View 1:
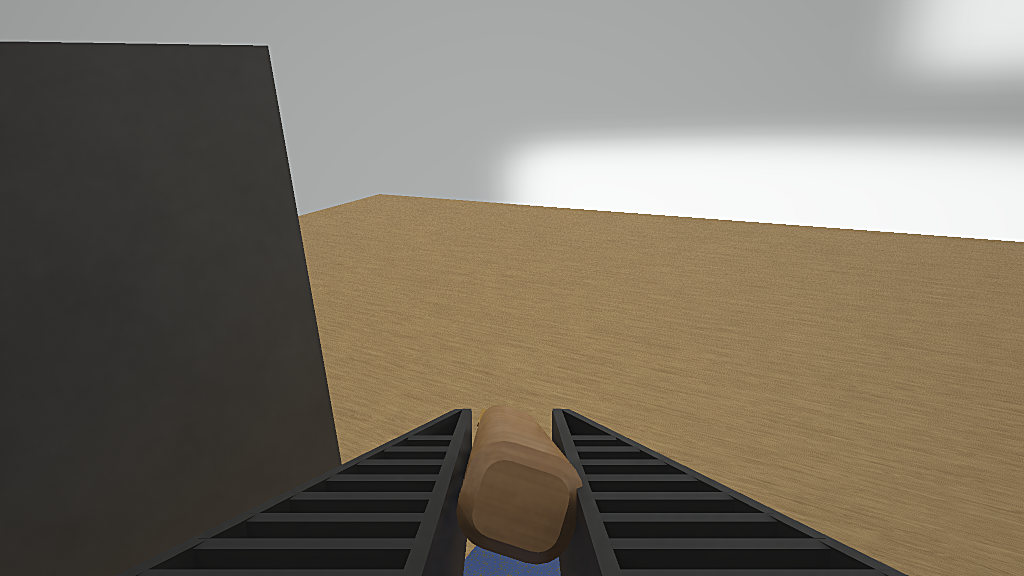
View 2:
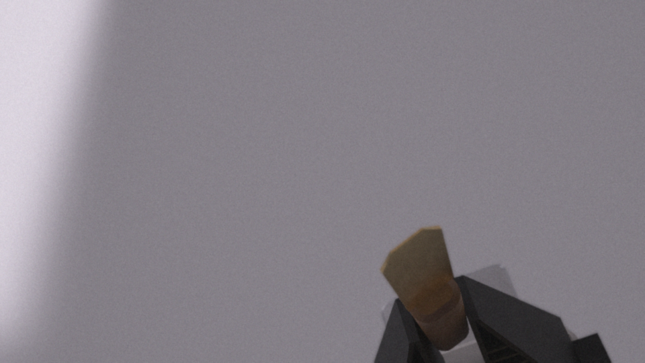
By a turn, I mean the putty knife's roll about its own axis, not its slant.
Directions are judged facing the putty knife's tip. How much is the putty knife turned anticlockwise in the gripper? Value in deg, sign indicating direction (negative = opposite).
17.8
